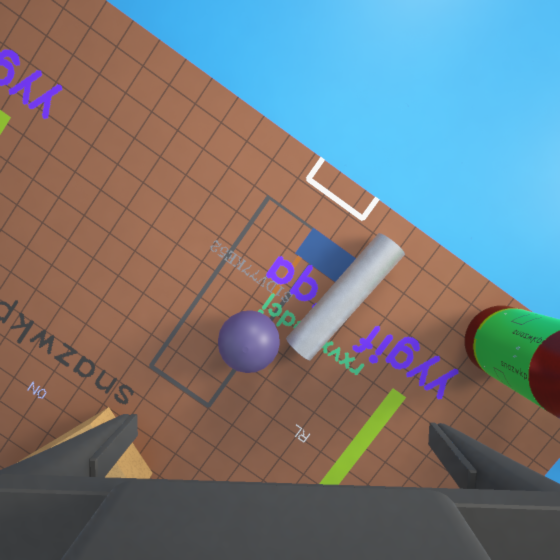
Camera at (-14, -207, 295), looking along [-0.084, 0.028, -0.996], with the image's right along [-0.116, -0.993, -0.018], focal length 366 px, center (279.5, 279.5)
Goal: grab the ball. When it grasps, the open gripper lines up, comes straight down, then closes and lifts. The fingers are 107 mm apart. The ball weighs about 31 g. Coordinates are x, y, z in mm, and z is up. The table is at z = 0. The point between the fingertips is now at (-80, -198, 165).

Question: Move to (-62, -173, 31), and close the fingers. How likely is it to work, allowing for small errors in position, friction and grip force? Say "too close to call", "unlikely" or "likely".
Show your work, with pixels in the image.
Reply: Open fingertips: (176, 317) and (321, 320)
Their height above the table: 31 mm
Way in: clear.
The fingers overlap it by 11 mm from their tips.
They meet a corner or a slope.
That's too steep for friction to hold.
Answer: unlikely
